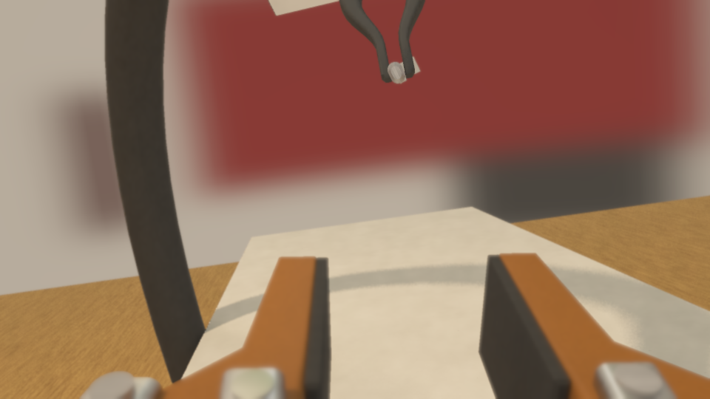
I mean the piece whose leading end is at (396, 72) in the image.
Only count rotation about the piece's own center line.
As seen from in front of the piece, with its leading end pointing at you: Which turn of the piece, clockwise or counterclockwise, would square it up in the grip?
clockwise
